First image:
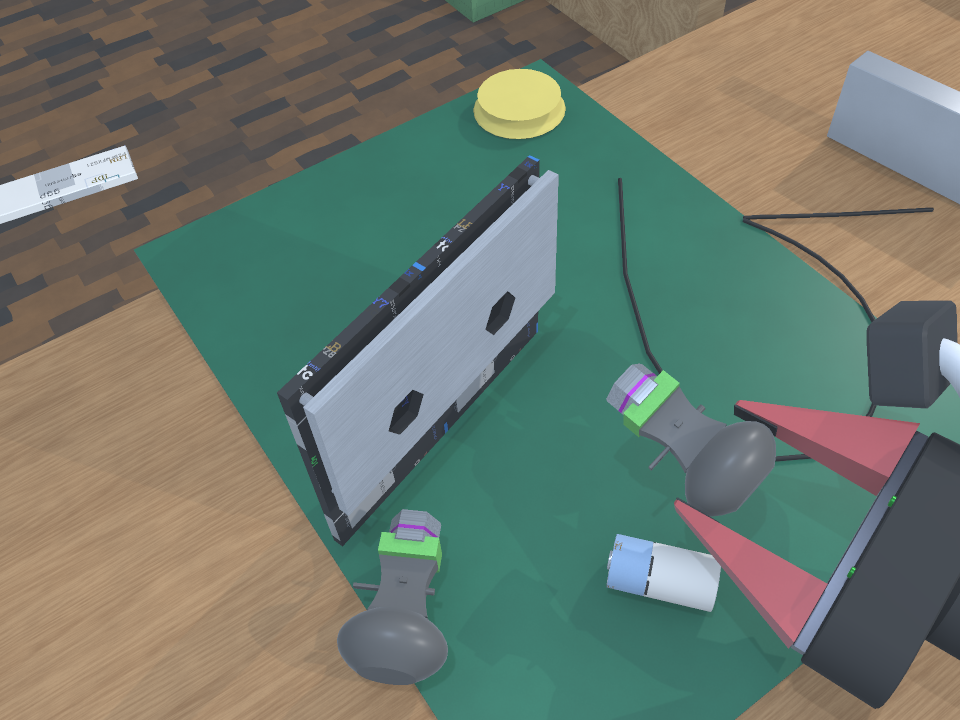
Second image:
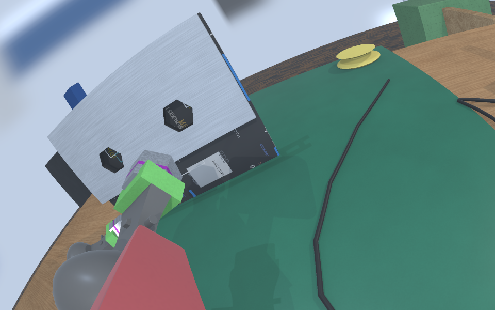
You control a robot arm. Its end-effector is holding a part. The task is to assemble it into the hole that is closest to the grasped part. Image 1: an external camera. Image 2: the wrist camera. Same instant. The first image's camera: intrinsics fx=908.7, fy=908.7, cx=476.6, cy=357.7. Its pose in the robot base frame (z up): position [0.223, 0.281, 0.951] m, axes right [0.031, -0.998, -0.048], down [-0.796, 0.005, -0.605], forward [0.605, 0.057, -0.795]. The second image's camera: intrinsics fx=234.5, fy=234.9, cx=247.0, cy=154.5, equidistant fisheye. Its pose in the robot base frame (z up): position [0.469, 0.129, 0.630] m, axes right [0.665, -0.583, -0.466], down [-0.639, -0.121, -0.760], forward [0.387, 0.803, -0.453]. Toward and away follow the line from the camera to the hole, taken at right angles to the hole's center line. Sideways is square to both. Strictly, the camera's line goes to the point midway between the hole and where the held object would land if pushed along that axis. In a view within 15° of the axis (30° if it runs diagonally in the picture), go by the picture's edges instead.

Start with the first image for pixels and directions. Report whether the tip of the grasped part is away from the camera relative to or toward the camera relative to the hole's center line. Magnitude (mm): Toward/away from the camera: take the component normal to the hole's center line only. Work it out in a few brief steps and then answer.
The first image: leading end at (622, 381), hole at (500, 313)
The second image: leading end at (157, 169), hole at (178, 116)
Let g be the gap along the axis, d the offset away from the first image's camera, and s the offset downward in the first image
s ≈ 0.2 mm
In the first image it looks 66.3 mm out along the axis: 0.92 g + 0.4 d = 66.3
In the second image it looks 3.3 mm across the axis (right is positive): 0.99 d + 0.11 s = 3.3
Solving: g = 70.6 mm, d = 3.3 mm
Answer: away, 3.3 mm

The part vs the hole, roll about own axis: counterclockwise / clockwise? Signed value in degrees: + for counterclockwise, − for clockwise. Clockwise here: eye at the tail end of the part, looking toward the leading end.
16

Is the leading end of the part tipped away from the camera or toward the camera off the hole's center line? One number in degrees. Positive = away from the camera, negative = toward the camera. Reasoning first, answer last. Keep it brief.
If it were straight, the part would be seen about 75° from end-on
It's seen about 78° from end-on
Its tail end leans 78 - 75 = 3° away from the camera, so its leading end points toward the camera
Answer: -3

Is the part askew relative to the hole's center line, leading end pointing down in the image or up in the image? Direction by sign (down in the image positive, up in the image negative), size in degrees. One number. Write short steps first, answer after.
Leading end at (622, 381)
50 mm back along its center line: (706, 449)
If it were straight, that would be at (717, 433)
The difference has a component of 19.5 px down in the image
At about 2.2 px/mm, that's 19.5 / 2.2 = 8.9 mm
Its tail end leans asin(8.9 / 50) = 10° that way, so its leading end points up in the image
Answer: -10

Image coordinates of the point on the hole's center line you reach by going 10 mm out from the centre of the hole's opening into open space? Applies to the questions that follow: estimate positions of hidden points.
(516, 322)

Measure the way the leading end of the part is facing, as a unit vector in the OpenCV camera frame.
[-0.71, -0.61, 0.35]

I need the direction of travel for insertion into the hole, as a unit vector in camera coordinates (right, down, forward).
[-0.79, -0.46, 0.40]

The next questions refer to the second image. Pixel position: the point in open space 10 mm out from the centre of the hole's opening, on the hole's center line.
(175, 121)

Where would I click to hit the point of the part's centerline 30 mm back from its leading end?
(139, 221)

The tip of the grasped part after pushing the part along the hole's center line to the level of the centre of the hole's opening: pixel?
(181, 118)

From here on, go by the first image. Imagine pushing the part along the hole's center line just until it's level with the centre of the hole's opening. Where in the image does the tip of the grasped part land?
(502, 315)

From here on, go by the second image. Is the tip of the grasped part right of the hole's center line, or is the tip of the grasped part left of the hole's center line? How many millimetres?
right, 3.3 mm

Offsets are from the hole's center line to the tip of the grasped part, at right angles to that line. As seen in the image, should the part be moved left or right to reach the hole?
Left
